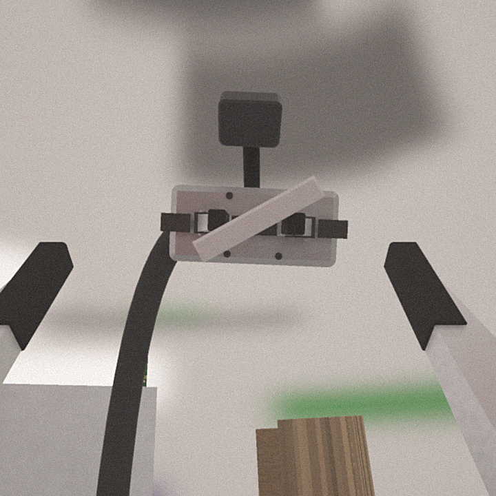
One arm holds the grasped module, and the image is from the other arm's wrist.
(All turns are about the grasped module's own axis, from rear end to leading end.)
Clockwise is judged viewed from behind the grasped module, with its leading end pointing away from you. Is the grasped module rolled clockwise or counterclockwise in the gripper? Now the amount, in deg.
31° clockwise

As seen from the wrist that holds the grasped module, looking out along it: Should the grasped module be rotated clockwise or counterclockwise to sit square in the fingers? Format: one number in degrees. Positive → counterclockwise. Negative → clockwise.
31

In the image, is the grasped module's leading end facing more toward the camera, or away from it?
Toward
